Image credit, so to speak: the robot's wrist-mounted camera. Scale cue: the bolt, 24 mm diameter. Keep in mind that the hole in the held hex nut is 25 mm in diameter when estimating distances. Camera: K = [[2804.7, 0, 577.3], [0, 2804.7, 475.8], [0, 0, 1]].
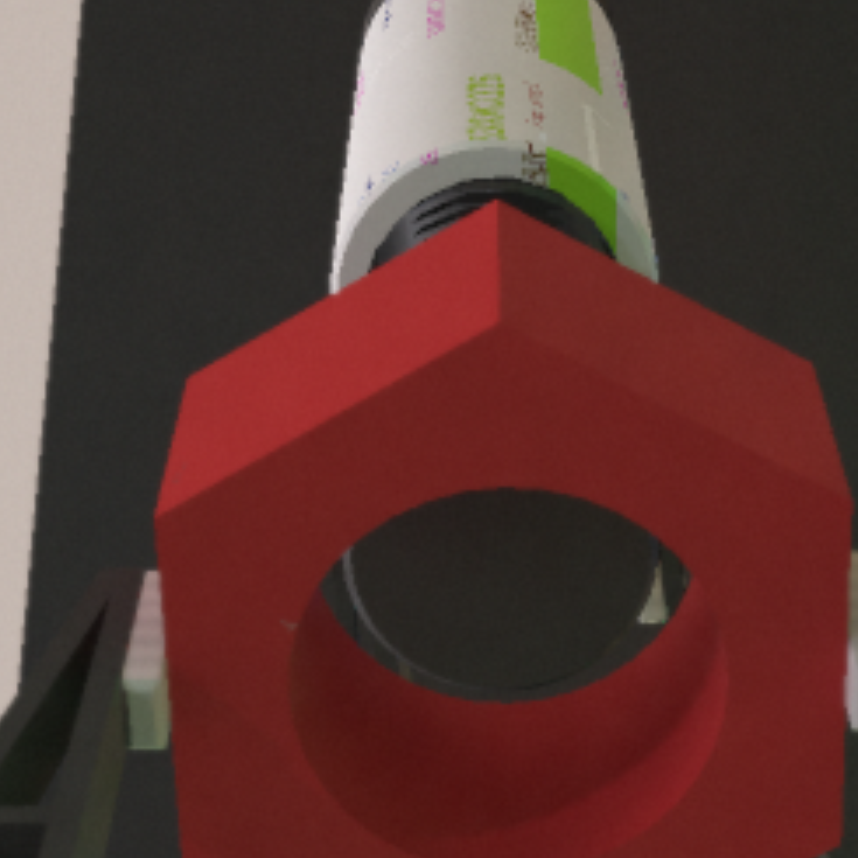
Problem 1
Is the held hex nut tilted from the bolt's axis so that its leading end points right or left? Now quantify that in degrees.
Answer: 0°
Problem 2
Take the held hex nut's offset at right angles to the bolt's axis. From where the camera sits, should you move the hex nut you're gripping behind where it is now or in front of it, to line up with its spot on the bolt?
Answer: Behind
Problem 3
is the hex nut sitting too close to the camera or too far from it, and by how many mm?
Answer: too close to the camera, 12.4 mm
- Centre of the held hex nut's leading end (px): [504, 530]
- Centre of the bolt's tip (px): [501, 555]
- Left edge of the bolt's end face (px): [350, 559]
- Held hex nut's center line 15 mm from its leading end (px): [507, 642]
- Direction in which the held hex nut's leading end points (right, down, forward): [-0.03, -0.42, 0.91]
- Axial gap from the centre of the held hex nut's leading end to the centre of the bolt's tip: 22.3 mm
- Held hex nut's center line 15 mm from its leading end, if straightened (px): [507, 639]
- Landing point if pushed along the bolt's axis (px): [501, 396]
